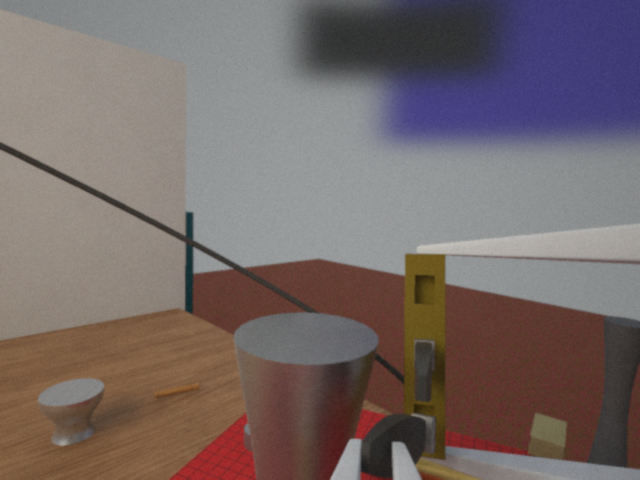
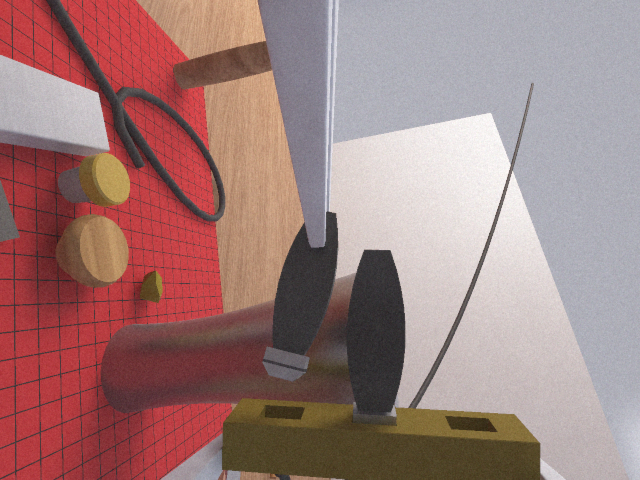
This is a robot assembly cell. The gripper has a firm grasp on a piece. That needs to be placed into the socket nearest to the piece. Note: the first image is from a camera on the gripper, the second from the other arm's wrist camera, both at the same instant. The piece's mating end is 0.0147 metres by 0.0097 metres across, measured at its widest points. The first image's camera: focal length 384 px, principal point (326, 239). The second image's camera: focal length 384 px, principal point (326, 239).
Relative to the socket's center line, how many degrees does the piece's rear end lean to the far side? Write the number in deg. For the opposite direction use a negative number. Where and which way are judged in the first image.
-11

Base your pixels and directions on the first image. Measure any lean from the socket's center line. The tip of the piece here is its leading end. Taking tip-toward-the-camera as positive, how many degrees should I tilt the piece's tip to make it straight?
11 degrees

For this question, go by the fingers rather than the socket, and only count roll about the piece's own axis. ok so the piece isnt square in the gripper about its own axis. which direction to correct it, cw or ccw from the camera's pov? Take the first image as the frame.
ccw

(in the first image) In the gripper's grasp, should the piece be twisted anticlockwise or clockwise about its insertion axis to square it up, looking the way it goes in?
Anticlockwise

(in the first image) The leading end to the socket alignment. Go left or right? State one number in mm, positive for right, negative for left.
-2

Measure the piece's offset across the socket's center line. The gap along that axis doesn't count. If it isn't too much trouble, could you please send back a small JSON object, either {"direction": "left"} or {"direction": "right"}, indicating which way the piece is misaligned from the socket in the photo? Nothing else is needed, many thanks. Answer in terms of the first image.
{"direction": "right"}

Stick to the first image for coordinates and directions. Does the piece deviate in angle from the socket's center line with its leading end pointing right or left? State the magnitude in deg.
Right, 18 deg

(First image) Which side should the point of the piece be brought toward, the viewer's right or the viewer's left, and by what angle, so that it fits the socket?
The viewer's left, 18°
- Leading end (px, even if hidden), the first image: (427, 430)
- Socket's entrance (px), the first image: (424, 420)
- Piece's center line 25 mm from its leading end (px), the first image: (408, 438)
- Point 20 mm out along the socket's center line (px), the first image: (423, 436)
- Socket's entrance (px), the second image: (282, 412)
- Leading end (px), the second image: (282, 378)
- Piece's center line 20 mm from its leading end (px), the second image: (296, 322)
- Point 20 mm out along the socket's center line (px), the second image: (283, 356)
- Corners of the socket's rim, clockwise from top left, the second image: (265, 404), (305, 407), (300, 419), (258, 417)
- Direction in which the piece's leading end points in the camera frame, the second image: [-0.24, 0.93, -0.30]
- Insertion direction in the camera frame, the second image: [-0.02, 1.00, -0.01]
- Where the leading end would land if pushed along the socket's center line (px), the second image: (281, 414)
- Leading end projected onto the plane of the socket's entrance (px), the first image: (427, 420)

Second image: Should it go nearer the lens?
No

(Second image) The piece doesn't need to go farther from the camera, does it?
Yes, it does.

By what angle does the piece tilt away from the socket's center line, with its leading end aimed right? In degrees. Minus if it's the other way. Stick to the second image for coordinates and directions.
-14

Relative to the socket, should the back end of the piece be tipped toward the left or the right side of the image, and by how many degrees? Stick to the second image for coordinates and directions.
Toward the left side, 14 degrees
